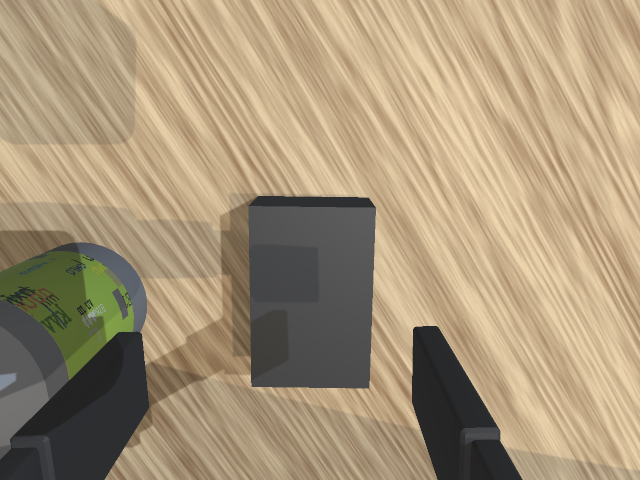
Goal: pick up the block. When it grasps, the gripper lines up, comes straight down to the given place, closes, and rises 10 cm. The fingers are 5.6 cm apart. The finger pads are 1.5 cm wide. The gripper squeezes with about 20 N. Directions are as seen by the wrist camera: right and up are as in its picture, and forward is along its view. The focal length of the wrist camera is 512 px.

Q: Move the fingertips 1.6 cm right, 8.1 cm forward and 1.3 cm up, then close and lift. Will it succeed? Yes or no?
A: No

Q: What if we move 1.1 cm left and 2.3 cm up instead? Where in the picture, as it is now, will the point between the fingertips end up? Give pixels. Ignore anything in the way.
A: [227, 259]

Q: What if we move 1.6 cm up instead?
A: [279, 294]

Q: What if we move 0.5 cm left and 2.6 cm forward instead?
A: [266, 343]

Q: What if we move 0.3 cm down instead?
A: [279, 382]
